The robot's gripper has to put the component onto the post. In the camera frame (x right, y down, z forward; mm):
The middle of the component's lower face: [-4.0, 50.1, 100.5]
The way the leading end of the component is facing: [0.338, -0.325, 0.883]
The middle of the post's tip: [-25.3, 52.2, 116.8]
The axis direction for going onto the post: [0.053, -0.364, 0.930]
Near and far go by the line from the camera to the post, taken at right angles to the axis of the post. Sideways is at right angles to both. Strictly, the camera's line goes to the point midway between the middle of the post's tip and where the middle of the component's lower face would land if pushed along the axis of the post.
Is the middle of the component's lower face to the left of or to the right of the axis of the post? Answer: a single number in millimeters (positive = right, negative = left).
19.8
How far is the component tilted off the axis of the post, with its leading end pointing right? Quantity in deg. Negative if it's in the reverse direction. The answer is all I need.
17
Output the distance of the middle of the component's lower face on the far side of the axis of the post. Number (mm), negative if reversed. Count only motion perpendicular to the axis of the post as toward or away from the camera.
-12.4
